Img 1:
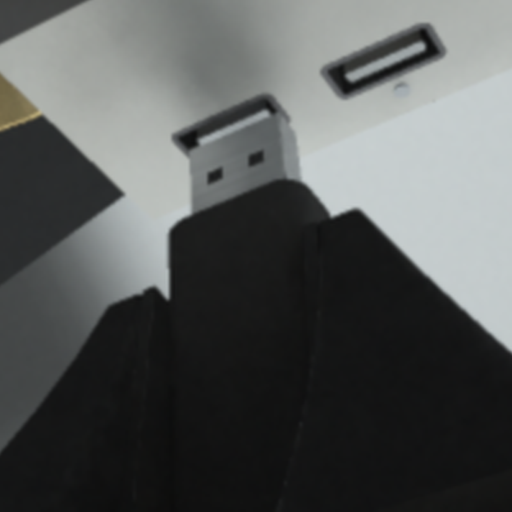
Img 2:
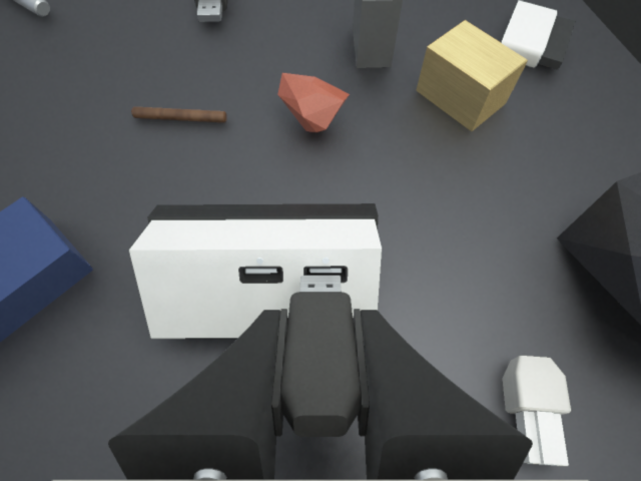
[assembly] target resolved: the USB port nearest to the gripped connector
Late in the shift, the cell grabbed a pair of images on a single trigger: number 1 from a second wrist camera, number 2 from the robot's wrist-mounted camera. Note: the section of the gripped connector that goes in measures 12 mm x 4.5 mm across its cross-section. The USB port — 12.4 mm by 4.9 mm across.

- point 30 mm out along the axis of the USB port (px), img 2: (326, 339)
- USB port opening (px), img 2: (325, 274)
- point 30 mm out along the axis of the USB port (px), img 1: (246, 346)

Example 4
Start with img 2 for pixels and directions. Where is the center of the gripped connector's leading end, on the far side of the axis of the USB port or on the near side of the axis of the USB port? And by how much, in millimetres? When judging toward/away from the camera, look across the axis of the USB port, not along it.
far side, 0.4 mm
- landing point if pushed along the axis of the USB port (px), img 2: (320, 275)
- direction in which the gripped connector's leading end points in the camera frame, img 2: [0.00, -0.48, 0.88]
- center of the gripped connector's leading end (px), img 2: (320, 281)
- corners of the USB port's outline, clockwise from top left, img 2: (305, 268), (345, 267), (345, 280), (305, 281)

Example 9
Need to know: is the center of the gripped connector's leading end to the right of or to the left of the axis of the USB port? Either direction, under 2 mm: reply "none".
none

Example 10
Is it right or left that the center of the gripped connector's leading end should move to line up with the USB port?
right
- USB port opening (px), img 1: (230, 129)
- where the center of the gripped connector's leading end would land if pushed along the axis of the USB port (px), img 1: (240, 122)
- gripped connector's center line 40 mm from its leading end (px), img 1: (268, 464)
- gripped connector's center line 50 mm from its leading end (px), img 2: (320, 417)

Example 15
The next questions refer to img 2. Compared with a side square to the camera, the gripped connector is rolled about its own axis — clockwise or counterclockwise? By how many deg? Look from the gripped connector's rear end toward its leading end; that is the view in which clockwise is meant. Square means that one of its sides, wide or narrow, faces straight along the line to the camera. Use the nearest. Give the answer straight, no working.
0 deg
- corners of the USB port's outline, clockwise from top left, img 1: (175, 137), (266, 96), (285, 121), (196, 159)
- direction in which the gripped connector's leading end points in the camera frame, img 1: [-0.07, -0.69, 0.72]
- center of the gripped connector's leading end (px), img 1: (242, 141)

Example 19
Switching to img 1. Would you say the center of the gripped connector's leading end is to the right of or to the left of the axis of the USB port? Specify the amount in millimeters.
right, 1.2 mm

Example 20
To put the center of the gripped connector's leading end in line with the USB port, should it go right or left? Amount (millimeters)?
left, 1.2 mm
